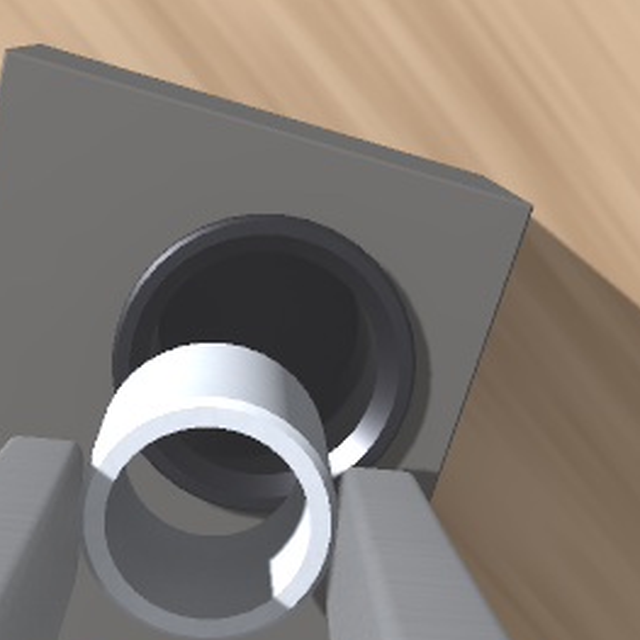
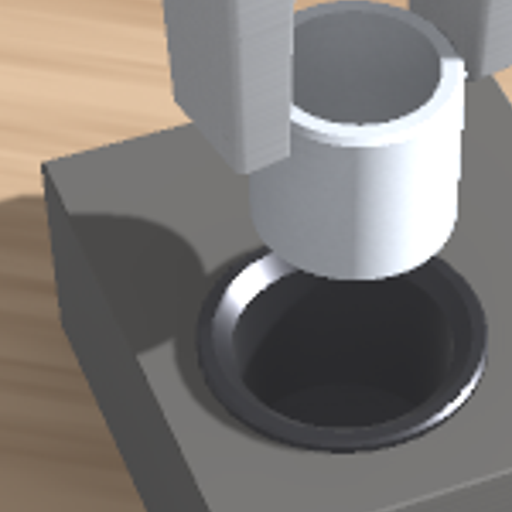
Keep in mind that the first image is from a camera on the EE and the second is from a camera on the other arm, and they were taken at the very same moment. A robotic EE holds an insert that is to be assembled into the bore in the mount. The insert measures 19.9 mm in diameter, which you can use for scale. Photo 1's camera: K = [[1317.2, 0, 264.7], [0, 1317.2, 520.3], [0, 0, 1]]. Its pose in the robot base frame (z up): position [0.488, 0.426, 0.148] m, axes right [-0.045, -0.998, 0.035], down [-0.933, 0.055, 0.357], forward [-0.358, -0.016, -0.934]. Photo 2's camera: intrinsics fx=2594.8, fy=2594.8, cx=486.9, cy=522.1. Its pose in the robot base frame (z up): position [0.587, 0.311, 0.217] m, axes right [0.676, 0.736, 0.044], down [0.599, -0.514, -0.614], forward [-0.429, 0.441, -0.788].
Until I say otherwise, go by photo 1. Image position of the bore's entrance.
(264, 371)
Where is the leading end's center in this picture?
(212, 453)
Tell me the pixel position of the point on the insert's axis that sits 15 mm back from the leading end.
(208, 513)
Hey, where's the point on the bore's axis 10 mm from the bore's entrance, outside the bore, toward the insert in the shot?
(268, 399)
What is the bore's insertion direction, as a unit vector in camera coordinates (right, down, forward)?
[-0.03, -0.36, 0.93]
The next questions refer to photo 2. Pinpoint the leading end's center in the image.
(353, 205)
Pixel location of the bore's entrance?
(342, 331)
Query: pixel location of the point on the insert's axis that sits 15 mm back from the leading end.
(356, 89)
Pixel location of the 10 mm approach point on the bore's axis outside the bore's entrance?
(342, 261)
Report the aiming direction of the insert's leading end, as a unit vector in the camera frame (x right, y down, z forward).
[-0.06, 0.62, 0.78]
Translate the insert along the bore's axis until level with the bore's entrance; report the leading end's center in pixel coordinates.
(353, 281)
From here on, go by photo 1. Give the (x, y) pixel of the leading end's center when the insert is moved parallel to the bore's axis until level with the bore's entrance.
(213, 419)
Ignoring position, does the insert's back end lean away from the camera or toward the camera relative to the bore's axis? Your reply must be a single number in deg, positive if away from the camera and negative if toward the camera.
0
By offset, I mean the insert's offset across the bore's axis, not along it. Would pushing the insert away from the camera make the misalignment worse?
Yes
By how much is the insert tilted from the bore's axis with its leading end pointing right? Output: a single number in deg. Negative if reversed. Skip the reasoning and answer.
1
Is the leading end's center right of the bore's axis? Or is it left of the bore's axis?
left
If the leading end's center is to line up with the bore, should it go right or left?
right
